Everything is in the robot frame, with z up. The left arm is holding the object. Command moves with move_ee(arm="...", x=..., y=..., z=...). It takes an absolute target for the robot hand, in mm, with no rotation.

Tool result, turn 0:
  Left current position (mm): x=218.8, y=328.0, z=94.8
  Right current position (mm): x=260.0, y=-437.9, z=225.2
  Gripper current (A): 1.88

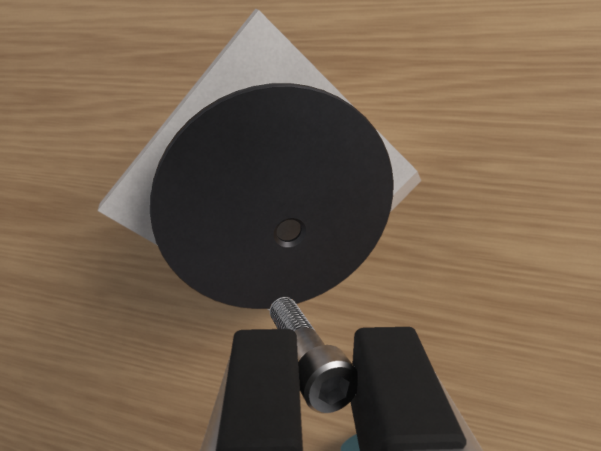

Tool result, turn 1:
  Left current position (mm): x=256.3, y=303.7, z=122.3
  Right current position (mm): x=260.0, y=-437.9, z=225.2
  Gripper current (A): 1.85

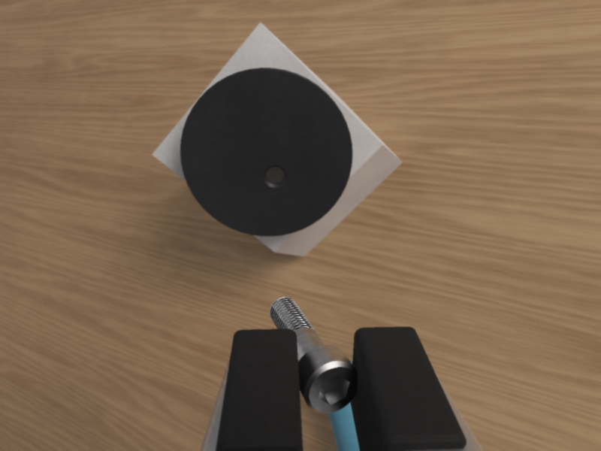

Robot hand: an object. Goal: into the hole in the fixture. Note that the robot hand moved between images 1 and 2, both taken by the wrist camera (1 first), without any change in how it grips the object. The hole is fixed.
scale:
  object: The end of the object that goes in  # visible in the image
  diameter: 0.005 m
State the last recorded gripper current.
1.85 A
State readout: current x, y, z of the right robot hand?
x=260.0, y=-437.9, z=225.2
